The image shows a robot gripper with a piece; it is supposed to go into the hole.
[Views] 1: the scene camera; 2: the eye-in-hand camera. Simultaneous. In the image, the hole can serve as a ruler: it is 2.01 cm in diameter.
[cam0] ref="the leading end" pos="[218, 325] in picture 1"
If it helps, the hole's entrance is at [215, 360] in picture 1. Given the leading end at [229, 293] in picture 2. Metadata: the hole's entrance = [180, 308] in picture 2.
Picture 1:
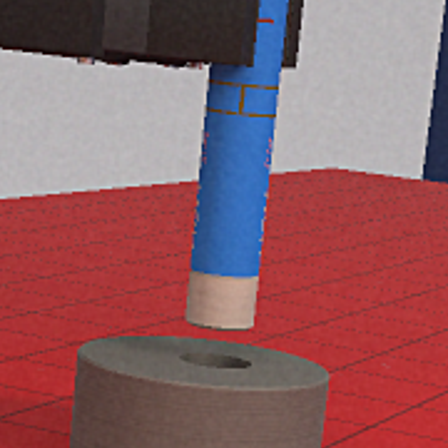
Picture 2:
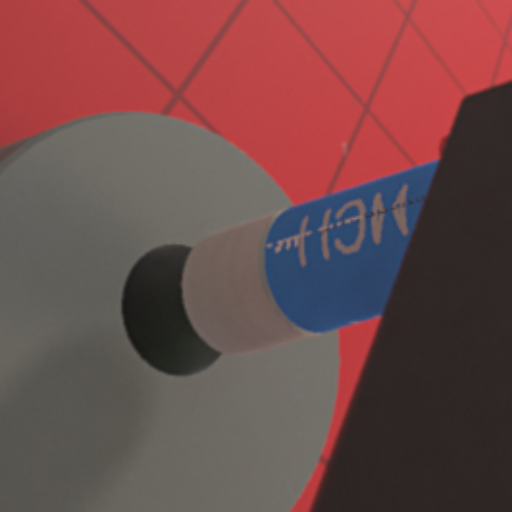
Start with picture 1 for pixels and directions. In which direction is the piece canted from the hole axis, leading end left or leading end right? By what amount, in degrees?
0 deg

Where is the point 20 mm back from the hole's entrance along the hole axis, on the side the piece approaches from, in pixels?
[223, 288]

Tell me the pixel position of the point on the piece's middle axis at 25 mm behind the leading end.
[228, 234]

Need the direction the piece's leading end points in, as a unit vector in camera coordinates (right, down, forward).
[-0.10, 0.95, 0.28]

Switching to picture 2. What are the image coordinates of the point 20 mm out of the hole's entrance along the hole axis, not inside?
[289, 275]

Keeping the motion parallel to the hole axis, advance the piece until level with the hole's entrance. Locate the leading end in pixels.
[177, 309]

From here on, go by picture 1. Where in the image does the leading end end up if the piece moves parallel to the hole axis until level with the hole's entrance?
[215, 360]

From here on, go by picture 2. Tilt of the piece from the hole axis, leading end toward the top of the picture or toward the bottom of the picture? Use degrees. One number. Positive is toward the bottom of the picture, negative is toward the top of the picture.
0
